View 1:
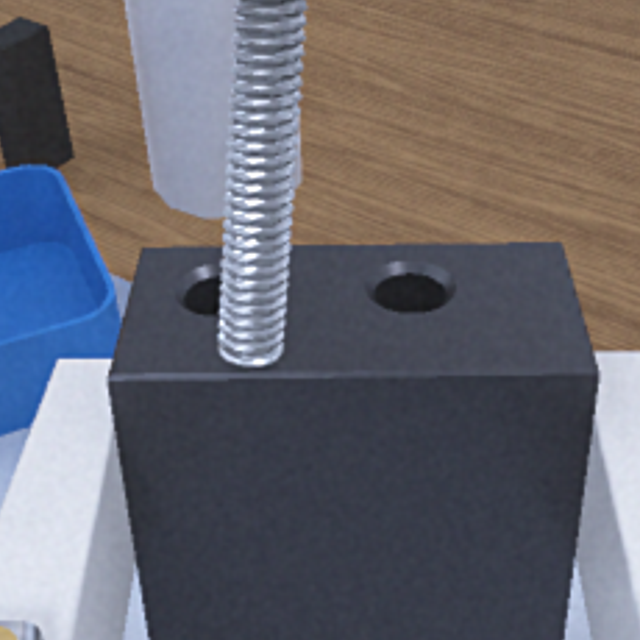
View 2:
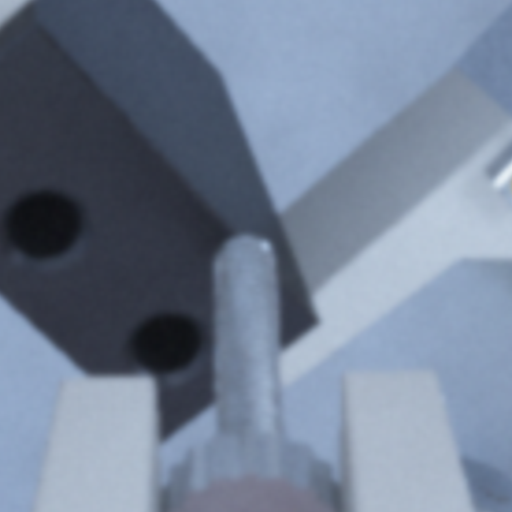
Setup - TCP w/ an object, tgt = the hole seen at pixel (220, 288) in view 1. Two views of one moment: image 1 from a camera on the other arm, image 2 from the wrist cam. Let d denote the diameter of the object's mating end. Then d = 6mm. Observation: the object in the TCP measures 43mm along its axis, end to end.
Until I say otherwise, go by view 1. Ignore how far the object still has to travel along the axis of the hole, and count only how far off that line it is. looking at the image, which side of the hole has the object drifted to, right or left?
right
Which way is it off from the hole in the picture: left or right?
Right
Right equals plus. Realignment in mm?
-2.4 mm
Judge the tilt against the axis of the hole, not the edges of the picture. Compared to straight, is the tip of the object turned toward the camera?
Yes
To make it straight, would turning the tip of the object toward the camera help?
No
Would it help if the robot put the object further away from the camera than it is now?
Yes
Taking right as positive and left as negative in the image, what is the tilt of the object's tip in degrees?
-7°
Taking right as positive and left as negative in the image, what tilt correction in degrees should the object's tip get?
7°
